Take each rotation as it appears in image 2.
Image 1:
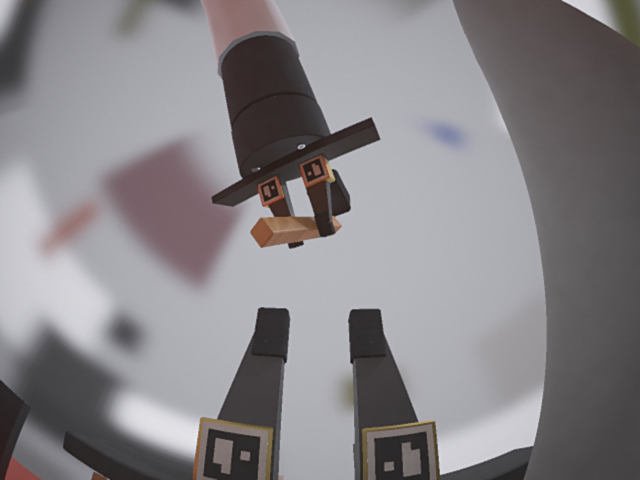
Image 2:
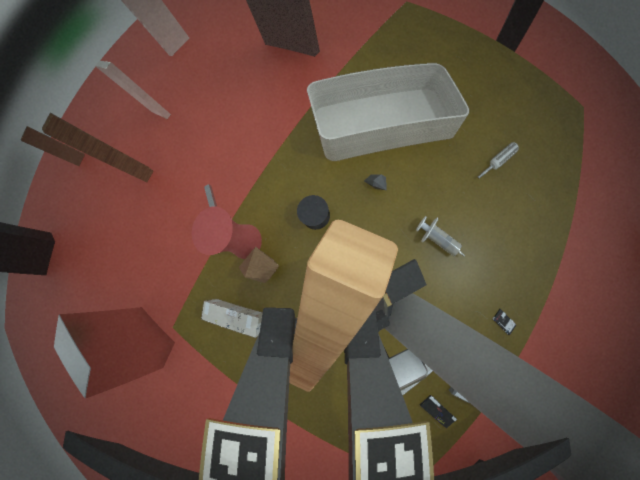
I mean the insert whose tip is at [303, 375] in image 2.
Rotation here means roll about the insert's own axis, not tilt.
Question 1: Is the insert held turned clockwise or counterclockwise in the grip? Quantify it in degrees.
24 degrees clockwise
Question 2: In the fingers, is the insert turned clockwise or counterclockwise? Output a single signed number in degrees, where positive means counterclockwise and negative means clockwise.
-24
